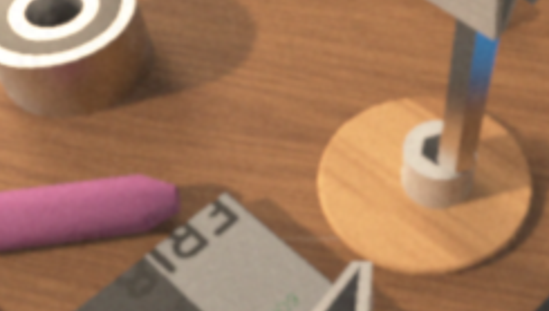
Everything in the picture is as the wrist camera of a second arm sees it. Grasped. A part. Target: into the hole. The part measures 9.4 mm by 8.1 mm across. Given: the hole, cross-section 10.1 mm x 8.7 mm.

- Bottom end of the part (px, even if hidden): [456, 159]
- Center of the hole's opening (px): [440, 148]
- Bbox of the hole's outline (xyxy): [420, 132, 460, 165]
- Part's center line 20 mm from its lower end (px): [466, 99]
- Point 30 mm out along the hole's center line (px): [451, 54]
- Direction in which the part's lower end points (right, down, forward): [-0.04, 0.57, 0.82]
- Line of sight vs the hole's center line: 38 degrees
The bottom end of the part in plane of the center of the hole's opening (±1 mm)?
Yes
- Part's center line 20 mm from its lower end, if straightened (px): [465, 99]
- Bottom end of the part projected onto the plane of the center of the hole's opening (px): [456, 160]
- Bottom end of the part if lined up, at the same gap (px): [440, 147]
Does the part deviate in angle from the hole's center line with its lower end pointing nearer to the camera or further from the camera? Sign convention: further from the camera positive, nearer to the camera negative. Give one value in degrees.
-1
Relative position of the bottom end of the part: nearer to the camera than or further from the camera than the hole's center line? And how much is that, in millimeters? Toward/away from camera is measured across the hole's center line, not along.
2.7 mm nearer
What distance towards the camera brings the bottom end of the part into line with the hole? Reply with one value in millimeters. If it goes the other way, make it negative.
-2.7
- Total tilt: 1 degree
